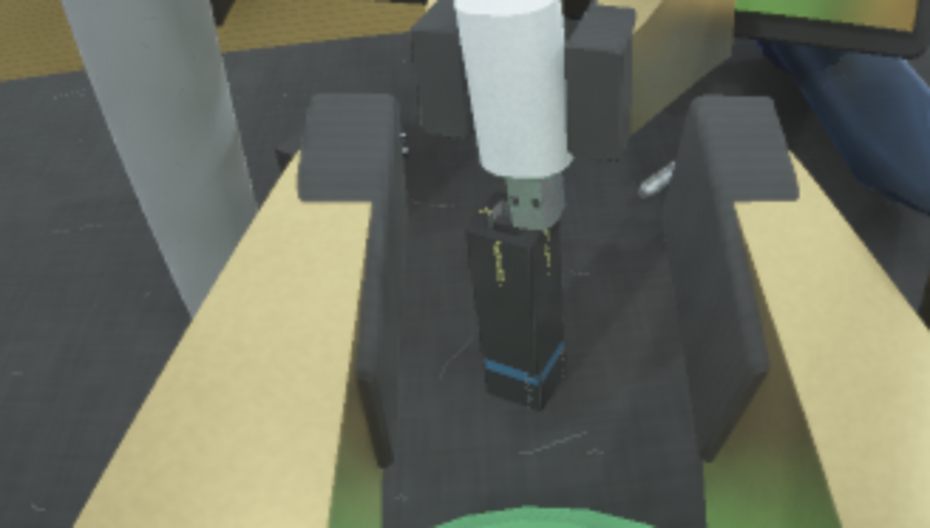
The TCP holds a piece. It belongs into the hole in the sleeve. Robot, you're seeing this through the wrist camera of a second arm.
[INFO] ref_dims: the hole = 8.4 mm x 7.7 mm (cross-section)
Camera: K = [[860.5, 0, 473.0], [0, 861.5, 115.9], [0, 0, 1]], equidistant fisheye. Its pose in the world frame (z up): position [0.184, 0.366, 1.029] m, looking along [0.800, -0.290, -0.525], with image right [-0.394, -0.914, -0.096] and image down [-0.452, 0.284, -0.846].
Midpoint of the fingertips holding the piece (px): [514, 95]
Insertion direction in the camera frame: [0.10, 0.85, 0.52]
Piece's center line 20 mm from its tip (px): [522, 113]
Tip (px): [536, 216]
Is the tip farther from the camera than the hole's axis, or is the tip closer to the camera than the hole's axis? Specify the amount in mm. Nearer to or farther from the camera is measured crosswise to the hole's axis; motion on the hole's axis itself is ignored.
1 mm closer
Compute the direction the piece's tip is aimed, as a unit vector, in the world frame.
[-0.04, -0.03, -1.00]
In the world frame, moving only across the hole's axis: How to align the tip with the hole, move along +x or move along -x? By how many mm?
2 mm +x
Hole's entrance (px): [512, 218]
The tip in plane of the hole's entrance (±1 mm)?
Yes
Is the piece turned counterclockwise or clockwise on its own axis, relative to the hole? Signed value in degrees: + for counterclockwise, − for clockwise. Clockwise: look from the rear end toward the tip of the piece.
8
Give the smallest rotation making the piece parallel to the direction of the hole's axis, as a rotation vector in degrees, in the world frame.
[2, -2, 0]
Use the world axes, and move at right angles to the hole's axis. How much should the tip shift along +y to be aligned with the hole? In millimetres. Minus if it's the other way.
3
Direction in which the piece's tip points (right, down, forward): [0.14, 0.85, 0.50]
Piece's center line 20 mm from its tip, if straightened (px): [529, 114]
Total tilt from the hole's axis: 3°
